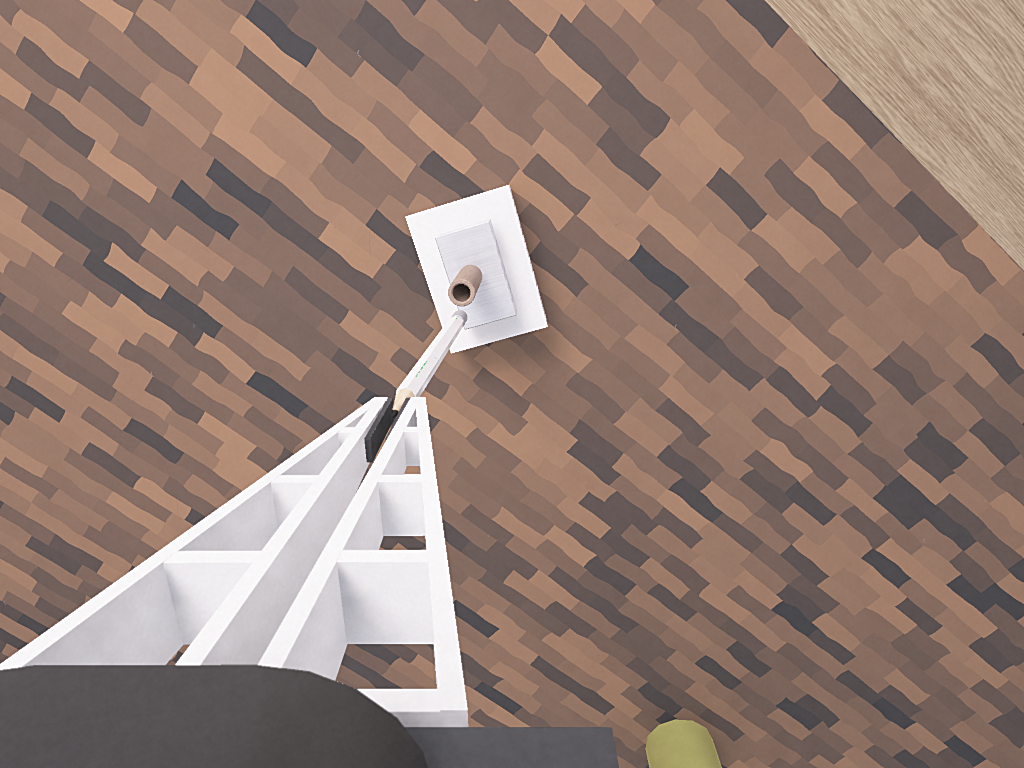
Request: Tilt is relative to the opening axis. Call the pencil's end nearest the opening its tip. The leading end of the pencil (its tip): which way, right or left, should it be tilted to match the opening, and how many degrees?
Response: Left, 3°
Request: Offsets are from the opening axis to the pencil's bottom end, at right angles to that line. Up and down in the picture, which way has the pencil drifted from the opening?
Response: Down
